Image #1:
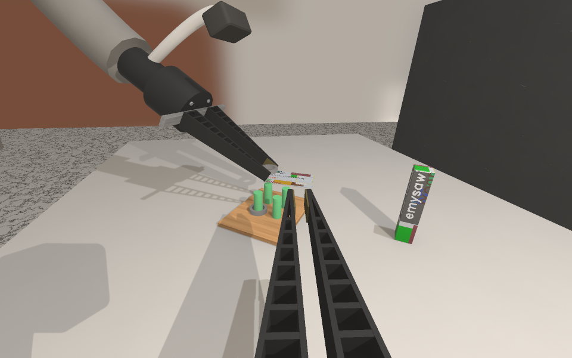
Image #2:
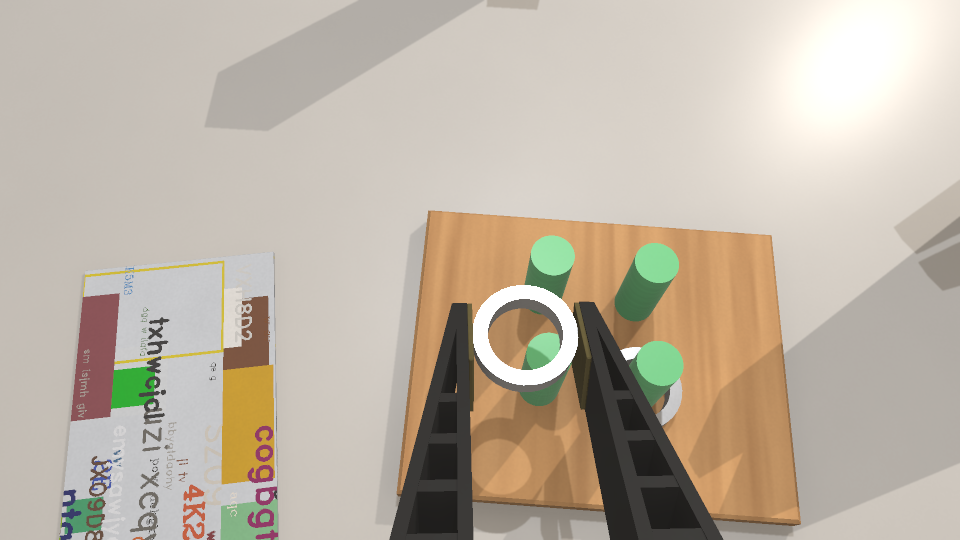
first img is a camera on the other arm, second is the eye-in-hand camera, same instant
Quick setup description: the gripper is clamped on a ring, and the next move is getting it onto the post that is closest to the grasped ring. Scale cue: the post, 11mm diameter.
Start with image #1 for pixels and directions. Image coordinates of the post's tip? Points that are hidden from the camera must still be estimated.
[268, 184]
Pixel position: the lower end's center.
[269, 171]
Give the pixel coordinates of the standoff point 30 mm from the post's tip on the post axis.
[268, 162]
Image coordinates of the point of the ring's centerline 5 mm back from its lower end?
[269, 167]
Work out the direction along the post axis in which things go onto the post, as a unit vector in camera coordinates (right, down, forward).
[-0.04, 0.91, 0.42]
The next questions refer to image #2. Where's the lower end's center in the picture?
[523, 342]
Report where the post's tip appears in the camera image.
[549, 354]
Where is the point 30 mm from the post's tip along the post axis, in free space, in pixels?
[566, 308]
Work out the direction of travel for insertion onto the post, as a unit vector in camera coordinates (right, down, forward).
[-0.02, 0.41, 0.91]
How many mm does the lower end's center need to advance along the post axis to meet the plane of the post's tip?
15 mm
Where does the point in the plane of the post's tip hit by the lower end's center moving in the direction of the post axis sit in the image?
[518, 363]
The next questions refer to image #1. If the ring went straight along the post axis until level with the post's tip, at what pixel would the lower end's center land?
[269, 181]
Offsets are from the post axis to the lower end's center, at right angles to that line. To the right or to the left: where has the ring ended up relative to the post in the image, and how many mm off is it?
To the right, 1 mm
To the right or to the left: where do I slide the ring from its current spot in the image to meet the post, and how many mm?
To the left, 1 mm
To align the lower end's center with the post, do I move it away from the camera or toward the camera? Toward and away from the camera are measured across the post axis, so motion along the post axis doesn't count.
toward
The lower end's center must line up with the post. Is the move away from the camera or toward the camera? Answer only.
toward
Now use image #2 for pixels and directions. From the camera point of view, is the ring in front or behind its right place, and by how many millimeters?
In front, 4 mm
